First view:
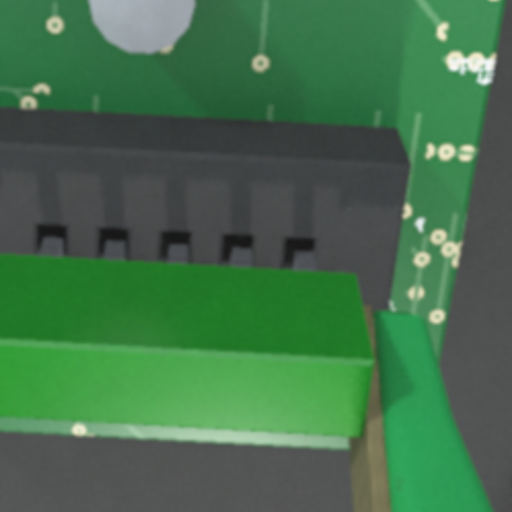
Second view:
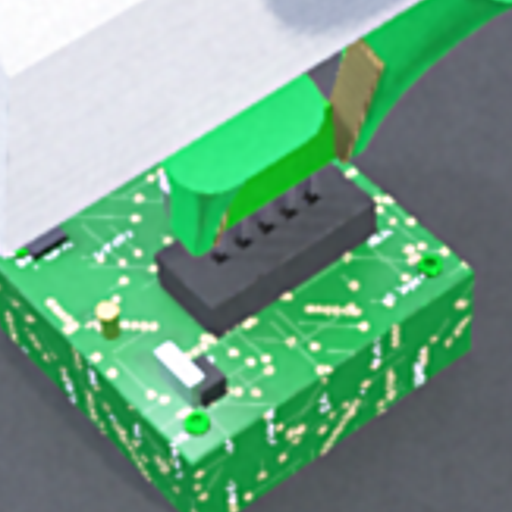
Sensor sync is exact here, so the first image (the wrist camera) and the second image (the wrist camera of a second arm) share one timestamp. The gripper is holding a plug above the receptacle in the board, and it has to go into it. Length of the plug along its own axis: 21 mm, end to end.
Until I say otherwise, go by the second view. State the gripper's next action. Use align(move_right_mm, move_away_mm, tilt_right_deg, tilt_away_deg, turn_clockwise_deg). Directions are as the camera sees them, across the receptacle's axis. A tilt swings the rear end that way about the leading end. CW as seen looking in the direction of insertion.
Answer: align(-0.2, -0.2, 0, 0, 0)
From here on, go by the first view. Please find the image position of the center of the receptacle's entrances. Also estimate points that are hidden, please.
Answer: x=175, y=246
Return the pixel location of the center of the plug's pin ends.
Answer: x=178, y=253
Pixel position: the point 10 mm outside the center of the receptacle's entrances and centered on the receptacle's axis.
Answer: x=172, y=303
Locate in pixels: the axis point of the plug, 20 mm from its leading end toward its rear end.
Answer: x=169, y=382
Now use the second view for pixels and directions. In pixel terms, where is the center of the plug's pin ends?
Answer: x=266, y=220
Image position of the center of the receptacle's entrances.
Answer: x=266, y=226
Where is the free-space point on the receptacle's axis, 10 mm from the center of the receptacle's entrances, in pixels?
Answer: x=262, y=186
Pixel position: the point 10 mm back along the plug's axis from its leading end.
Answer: x=262, y=180
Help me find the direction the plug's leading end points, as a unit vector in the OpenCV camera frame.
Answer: [0.02, 0.49, 0.87]
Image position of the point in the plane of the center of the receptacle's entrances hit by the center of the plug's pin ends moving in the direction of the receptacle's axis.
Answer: x=267, y=225
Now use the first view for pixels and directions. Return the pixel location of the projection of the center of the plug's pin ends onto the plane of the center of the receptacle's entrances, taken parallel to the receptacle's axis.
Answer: x=178, y=246
